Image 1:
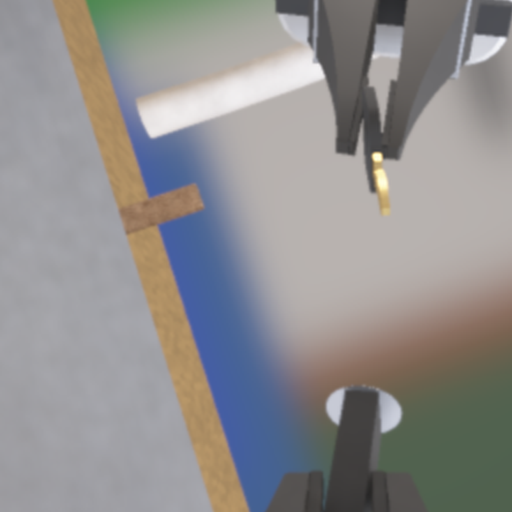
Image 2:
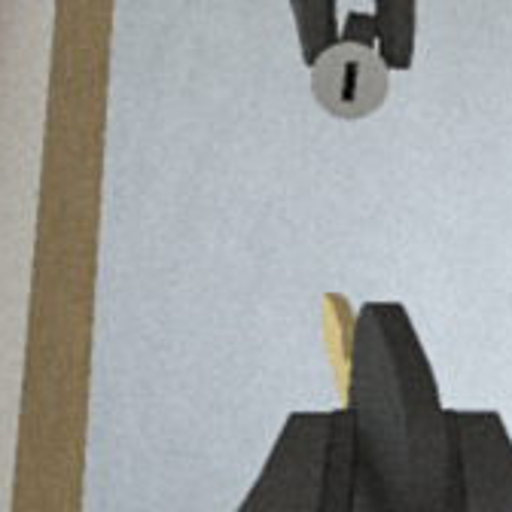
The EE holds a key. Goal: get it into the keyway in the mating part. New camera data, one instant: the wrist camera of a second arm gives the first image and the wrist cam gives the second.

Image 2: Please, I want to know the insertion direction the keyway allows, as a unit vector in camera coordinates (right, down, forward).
[0.01, -0.22, 0.97]
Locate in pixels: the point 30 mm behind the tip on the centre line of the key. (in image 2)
x=377, y=448
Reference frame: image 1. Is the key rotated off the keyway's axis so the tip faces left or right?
Right
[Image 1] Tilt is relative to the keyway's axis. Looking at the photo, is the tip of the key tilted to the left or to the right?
To the right.
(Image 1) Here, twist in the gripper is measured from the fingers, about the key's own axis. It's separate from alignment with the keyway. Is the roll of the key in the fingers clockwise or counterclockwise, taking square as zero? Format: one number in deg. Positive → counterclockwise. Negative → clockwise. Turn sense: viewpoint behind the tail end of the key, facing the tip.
-6
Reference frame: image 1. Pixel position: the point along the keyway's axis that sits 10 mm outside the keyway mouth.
x=370, y=366
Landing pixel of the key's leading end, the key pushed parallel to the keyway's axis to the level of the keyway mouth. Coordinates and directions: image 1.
x=350, y=438
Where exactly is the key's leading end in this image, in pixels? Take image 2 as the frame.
x=330, y=301
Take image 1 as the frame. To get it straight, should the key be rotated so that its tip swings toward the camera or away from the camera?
Away from the camera
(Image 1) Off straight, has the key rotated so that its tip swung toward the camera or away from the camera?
Toward the camera
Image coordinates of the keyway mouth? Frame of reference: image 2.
x=349, y=81
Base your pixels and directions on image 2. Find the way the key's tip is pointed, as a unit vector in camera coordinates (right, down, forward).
[-0.19, -0.25, 0.95]
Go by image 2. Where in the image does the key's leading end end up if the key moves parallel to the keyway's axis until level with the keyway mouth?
x=360, y=131
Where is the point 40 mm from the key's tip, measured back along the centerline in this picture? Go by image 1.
x=370, y=130
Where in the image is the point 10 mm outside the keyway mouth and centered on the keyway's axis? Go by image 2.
x=346, y=97
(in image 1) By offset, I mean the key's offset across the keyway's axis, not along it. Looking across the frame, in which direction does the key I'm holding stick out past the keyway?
To the left.
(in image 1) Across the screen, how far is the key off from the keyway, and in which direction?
1.4 mm to the left
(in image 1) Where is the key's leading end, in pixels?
x=386, y=211
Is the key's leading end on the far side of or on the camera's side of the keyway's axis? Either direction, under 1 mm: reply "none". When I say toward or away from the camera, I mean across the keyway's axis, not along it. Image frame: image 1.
Far side
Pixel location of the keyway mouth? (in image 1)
x=363, y=410
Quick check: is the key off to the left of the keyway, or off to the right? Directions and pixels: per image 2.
It's off to the right.
